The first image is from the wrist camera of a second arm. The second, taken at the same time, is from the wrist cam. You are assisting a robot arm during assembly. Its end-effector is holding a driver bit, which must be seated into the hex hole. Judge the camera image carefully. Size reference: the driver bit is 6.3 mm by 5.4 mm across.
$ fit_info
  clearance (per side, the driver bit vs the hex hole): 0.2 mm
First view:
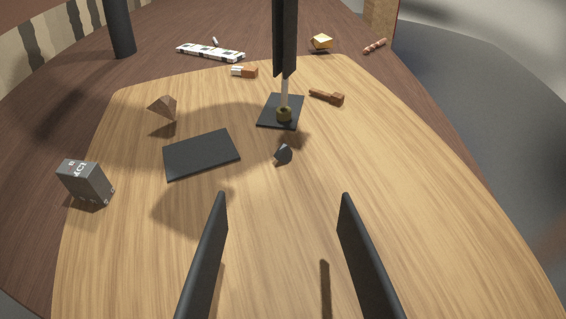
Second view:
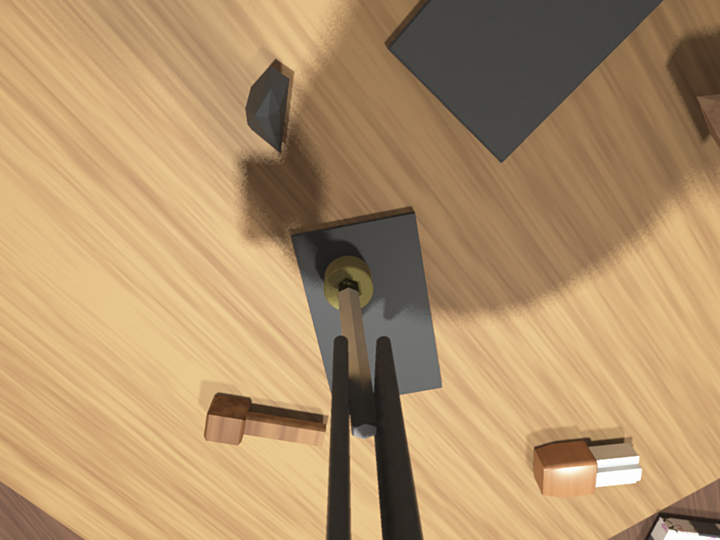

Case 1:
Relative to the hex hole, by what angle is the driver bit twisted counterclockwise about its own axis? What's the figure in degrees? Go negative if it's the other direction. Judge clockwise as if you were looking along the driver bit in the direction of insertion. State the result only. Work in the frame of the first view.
-13
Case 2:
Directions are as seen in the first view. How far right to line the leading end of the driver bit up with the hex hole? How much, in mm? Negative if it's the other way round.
-0.1
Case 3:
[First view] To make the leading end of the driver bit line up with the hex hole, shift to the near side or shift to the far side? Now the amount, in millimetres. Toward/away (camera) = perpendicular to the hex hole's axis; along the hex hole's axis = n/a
near side, 0.1 mm
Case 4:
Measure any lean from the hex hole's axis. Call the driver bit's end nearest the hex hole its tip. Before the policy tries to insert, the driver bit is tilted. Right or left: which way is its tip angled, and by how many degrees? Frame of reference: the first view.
Left, 2 degrees
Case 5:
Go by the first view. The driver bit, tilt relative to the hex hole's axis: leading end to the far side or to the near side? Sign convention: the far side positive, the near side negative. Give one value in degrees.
-17
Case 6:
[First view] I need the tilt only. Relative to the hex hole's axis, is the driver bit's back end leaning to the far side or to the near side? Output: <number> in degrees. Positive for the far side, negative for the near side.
17
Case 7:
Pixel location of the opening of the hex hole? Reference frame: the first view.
x=283, y=109
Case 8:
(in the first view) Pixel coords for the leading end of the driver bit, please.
x=283, y=106
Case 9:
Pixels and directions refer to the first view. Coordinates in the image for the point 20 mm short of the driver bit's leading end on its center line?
x=284, y=84
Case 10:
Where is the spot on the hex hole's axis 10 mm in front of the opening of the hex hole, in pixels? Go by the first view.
x=283, y=100
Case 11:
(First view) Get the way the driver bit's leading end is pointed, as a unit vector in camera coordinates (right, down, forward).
[-0.04, 0.88, 0.47]
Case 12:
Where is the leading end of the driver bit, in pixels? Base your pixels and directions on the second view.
x=348, y=295
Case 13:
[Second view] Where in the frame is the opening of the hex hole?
x=348, y=289
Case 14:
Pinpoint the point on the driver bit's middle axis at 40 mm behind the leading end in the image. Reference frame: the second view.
x=363, y=417
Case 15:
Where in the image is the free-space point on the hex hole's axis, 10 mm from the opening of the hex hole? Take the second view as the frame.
x=348, y=305
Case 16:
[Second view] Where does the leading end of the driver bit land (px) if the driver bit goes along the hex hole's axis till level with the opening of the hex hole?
x=348, y=290
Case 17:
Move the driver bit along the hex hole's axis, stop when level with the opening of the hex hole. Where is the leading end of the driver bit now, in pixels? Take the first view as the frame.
x=283, y=109
